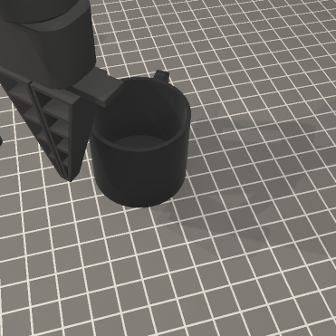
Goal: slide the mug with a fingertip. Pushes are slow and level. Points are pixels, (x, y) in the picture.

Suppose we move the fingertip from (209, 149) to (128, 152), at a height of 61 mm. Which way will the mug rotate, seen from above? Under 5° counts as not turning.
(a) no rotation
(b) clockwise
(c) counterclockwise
b
